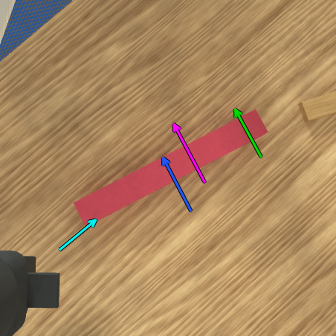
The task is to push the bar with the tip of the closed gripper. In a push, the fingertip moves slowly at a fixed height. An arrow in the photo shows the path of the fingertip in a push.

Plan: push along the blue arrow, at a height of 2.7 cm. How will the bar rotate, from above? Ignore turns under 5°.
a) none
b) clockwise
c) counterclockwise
b
